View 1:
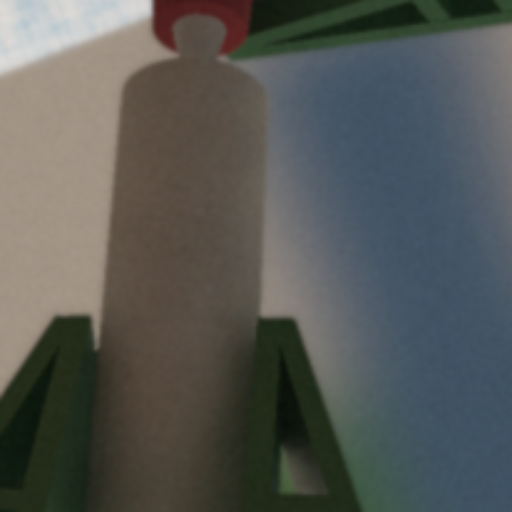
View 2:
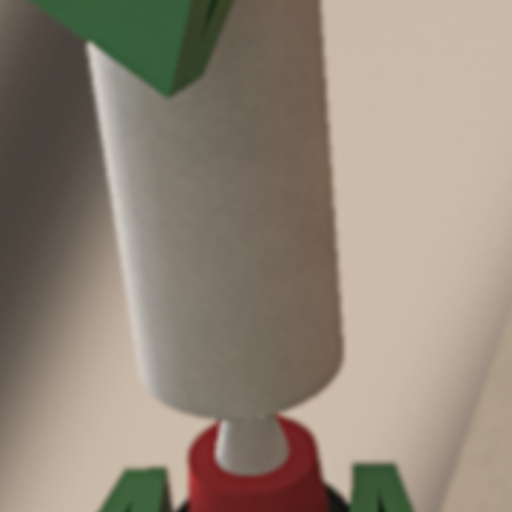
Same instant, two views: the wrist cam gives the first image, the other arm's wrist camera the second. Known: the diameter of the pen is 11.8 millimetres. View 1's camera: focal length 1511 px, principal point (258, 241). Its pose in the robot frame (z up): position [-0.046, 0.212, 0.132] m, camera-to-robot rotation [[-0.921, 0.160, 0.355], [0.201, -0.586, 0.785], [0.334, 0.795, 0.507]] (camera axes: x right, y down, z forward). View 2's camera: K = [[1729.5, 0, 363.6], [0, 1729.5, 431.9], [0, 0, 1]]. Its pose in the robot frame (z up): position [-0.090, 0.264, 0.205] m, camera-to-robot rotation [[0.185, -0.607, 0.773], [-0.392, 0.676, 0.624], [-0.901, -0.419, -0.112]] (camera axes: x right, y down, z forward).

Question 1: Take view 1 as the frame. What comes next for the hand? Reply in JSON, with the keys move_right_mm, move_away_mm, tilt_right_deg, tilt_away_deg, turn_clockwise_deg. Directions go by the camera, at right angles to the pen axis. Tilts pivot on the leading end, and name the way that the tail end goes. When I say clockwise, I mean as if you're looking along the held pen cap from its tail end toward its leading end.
{"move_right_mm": 0.0, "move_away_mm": 0.0, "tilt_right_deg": 0, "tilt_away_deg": 0, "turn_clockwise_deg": 0}
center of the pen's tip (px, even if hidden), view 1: (197, 66)
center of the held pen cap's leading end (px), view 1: (195, 98)
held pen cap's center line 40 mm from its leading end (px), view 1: (172, 446)
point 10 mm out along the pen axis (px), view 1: (192, 144)
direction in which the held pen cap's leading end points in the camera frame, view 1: [0.03, -0.88, 0.48]
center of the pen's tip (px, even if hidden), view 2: (247, 403)
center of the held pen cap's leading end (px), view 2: (242, 361)
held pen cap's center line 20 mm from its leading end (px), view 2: (216, 130)
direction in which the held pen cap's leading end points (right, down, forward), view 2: [0.05, 0.79, 0.61]
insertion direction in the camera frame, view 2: [0.05, 0.79, 0.61]
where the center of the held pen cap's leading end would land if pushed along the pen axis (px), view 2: (247, 403)
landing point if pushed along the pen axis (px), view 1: (197, 66)
